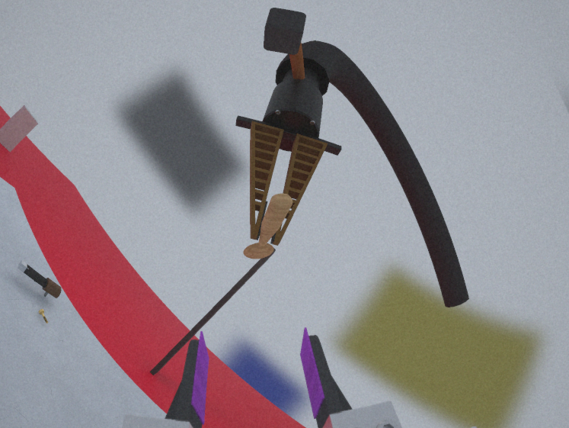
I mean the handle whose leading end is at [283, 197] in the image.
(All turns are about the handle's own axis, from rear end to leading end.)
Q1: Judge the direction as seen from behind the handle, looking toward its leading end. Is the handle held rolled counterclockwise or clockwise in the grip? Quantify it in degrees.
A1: 15.0 degrees clockwise
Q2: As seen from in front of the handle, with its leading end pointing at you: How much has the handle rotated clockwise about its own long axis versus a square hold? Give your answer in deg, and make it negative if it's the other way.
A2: -15.0
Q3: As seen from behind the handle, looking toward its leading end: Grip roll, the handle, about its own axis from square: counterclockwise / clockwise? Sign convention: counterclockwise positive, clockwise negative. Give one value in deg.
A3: -15.0
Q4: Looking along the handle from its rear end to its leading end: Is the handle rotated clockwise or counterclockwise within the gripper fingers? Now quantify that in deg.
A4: 15.0 degrees clockwise
